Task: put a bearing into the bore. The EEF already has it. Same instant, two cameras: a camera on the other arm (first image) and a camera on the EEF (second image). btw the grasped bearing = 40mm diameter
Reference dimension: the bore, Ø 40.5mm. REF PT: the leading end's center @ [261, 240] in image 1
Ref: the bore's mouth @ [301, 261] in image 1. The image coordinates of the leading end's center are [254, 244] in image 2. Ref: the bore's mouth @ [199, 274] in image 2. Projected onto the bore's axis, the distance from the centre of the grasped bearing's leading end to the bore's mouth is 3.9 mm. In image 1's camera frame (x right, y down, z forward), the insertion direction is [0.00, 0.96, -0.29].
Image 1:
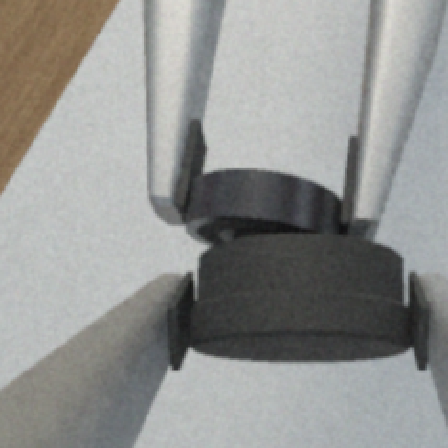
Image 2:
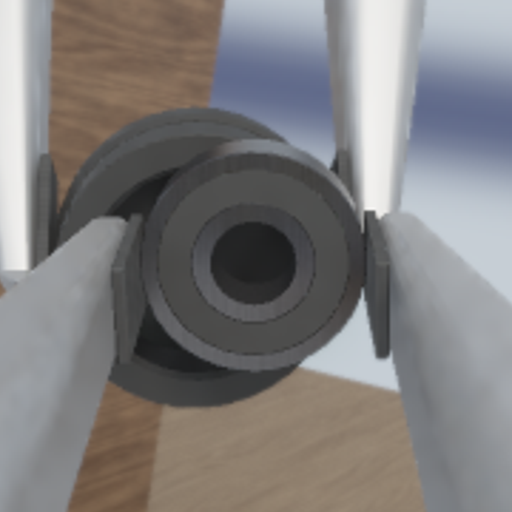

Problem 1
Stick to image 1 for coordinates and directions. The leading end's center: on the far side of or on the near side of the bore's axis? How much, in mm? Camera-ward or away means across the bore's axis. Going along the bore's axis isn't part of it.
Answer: 6 mm to the near side
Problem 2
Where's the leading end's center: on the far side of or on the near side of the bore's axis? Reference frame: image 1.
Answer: near side
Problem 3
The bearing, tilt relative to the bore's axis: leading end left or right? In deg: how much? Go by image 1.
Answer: 6° left
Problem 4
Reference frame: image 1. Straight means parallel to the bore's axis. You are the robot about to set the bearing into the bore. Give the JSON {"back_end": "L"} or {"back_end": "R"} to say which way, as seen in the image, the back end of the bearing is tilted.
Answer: {"back_end": "R"}
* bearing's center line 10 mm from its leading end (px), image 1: [266, 204]
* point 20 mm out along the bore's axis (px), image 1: [302, 191]
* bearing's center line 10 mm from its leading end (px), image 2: [253, 259]
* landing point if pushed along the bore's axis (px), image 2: [253, 238]
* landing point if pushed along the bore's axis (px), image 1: [261, 255]
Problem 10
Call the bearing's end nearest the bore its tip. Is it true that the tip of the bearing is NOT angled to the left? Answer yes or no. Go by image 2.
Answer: yes
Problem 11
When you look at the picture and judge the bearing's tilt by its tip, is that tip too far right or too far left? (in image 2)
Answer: The tip is too far right.
